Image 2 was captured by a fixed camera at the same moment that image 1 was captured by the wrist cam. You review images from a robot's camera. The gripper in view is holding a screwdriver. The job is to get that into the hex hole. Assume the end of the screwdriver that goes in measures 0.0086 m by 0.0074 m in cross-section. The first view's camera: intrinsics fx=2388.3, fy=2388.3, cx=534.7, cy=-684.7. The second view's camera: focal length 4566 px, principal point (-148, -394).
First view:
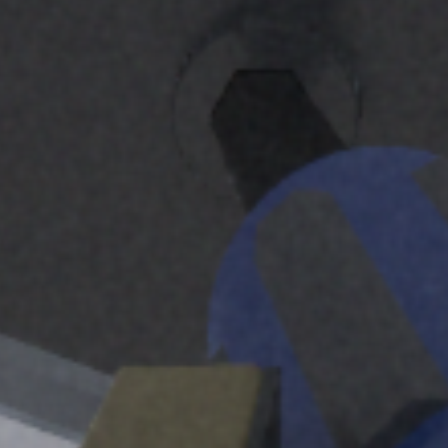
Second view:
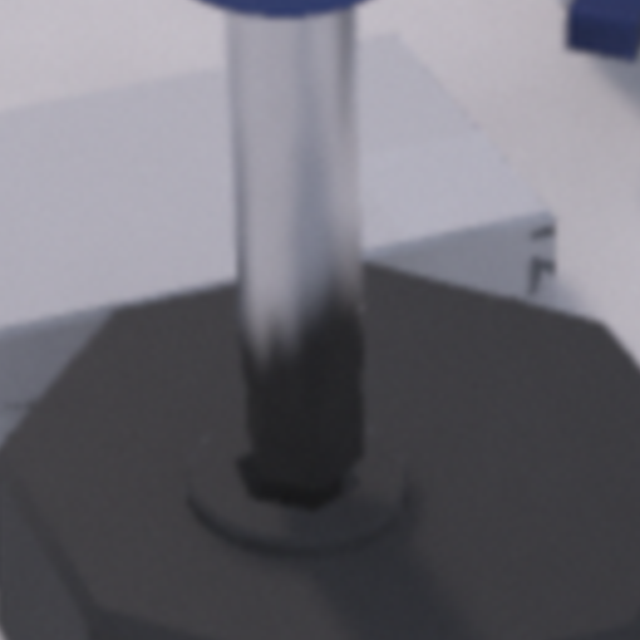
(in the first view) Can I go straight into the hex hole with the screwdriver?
No. Swing the screwdriver's back end 10° left and 13° away from the camera, pivoting on its tip. Move the screwdriver 0.08 cm away from the camera. Then slide it straight in.
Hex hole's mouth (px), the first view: (264, 116)
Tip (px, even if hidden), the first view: (261, 118)
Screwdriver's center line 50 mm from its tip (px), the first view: (360, 292)
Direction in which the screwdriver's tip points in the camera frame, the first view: [-0.23, 0.11, 0.97]
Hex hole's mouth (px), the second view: (297, 473)
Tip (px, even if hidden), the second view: (305, 449)
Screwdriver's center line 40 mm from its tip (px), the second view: (291, 65)
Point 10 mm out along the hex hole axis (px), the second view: (298, 356)
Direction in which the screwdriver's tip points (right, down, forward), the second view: [0.09, 0.75, 0.66]
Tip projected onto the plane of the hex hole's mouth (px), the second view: (305, 478)
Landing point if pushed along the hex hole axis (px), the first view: (264, 106)
